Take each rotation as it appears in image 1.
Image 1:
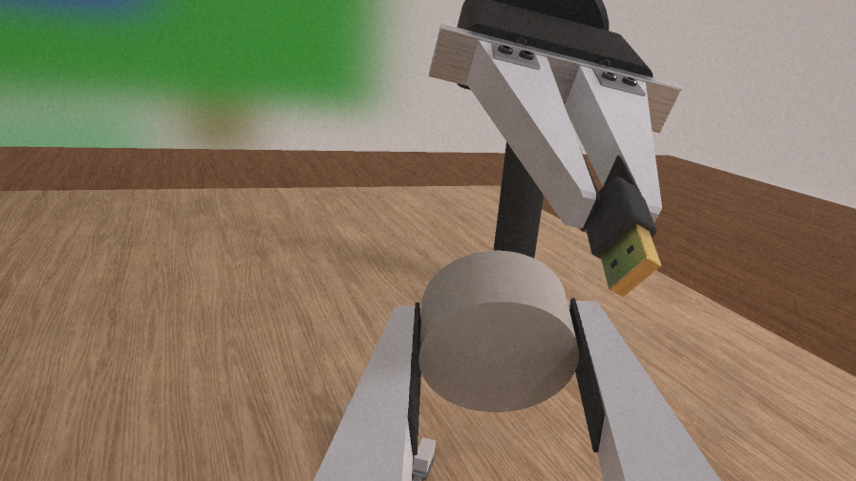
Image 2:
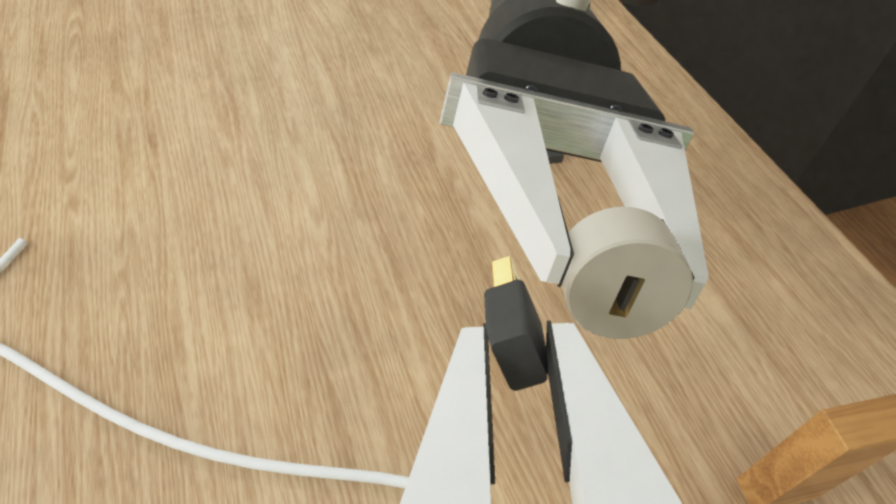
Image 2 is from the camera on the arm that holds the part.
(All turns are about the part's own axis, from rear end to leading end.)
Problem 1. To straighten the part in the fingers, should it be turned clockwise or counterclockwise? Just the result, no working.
counterclockwise
